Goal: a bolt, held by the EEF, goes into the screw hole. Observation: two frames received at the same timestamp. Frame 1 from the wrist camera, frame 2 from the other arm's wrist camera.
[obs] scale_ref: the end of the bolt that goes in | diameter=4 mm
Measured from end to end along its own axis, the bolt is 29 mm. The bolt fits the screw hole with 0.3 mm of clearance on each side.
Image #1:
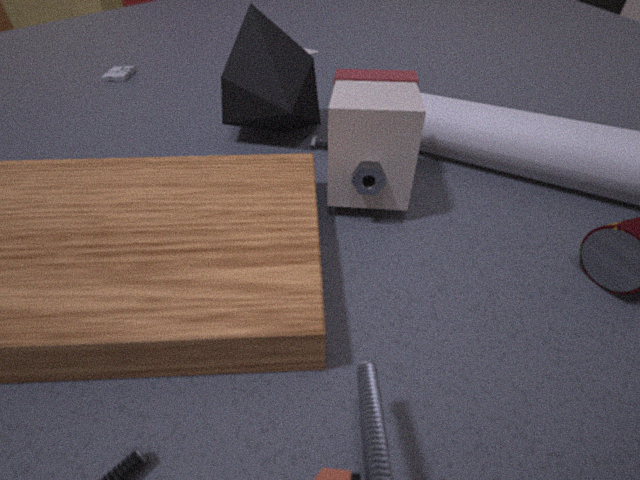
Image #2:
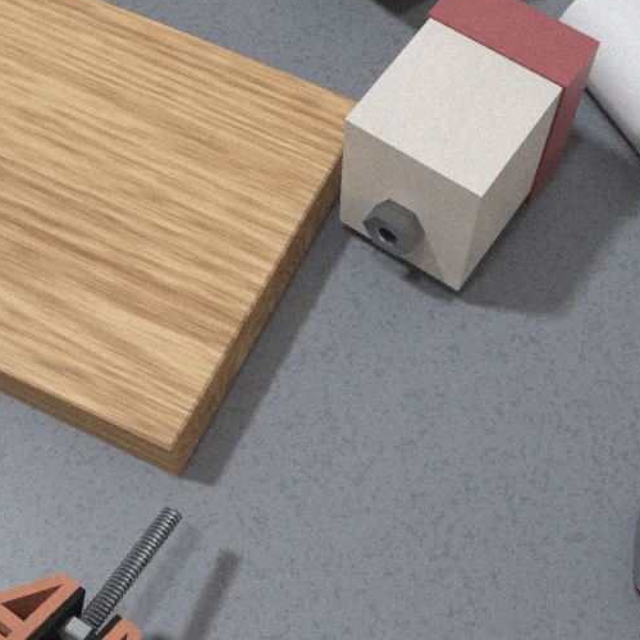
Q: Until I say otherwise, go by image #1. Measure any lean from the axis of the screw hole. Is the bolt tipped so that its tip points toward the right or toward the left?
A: Its tip points toward the left.
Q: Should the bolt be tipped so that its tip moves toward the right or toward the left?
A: Its tip should move toward the right.
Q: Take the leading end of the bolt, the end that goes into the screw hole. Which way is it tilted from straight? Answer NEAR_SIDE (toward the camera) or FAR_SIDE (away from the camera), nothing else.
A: FAR_SIDE
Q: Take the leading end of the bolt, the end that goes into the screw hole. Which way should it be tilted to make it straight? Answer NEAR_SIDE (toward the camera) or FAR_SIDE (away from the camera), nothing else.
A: NEAR_SIDE
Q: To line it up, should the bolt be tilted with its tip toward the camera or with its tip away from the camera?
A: Tilt it 15° with its tip toward the camera.
